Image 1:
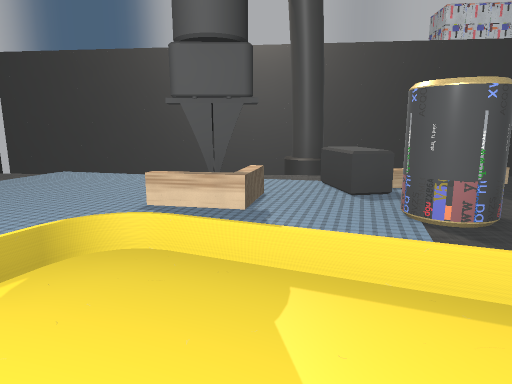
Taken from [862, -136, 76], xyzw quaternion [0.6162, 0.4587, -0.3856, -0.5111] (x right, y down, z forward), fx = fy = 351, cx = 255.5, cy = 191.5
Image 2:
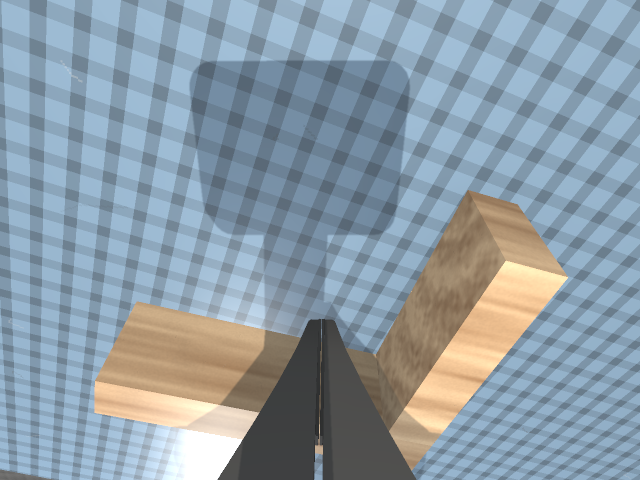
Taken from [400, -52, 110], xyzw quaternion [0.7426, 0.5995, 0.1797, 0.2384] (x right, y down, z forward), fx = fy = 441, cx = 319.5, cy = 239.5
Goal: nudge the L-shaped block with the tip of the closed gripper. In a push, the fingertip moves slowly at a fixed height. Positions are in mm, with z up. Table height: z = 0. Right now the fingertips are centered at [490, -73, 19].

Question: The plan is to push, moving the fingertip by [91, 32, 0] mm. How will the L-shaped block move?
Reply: It slides, and turns clockwise by about 20° (seen from above).
